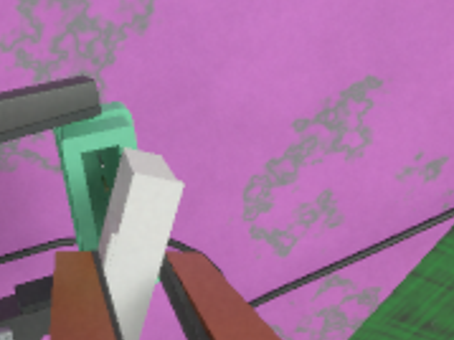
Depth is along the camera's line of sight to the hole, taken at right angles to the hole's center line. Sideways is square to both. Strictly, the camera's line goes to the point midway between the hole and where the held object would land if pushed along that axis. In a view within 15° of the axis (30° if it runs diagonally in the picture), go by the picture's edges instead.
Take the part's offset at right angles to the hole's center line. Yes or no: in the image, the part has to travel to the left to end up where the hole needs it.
Yes
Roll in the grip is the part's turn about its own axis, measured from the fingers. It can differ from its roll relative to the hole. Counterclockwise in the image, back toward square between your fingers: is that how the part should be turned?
Yes
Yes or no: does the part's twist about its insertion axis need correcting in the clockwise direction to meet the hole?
No
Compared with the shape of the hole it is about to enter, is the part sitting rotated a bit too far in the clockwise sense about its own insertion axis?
Yes
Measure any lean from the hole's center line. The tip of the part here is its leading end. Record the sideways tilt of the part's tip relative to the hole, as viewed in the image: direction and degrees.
Right, 3°
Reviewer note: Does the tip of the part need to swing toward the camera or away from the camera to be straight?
The tip needs to swing 5° toward the camera.
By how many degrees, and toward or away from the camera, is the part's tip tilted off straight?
5 degrees, away from the camera.
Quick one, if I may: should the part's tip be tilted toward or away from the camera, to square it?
Toward
